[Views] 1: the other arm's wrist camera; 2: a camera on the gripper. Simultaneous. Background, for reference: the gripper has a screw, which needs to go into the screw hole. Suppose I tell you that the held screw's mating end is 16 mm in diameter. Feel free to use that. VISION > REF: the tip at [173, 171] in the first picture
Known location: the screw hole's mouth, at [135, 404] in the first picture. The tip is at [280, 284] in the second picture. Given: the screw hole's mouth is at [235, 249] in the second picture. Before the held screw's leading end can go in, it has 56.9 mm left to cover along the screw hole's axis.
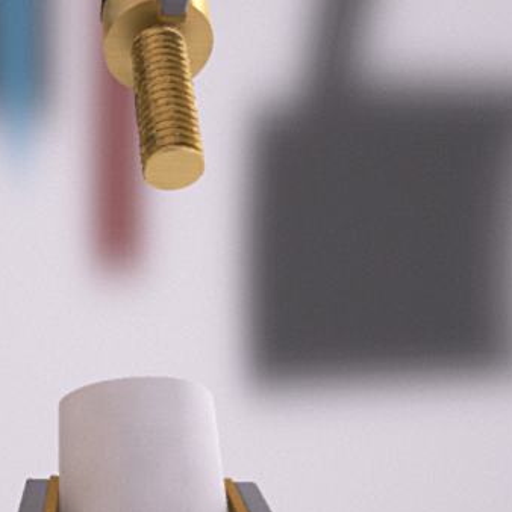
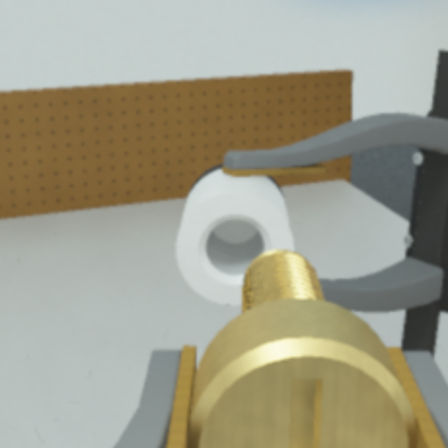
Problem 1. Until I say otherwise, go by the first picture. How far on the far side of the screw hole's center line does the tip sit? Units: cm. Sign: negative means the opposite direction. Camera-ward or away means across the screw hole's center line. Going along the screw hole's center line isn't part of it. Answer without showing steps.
-0.63
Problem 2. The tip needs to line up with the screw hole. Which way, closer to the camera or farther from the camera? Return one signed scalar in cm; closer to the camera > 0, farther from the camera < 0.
-0.63
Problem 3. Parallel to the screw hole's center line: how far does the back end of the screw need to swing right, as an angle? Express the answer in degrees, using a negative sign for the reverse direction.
0
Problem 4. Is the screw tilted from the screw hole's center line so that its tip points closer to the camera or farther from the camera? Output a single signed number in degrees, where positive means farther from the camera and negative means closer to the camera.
0
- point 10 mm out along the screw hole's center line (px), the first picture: [132, 361]
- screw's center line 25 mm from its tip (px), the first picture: [164, 97]
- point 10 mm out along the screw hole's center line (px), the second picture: [234, 262]
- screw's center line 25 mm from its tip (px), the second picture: [287, 338]
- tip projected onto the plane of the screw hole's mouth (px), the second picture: [269, 208]
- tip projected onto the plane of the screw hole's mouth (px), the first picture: [201, 389]
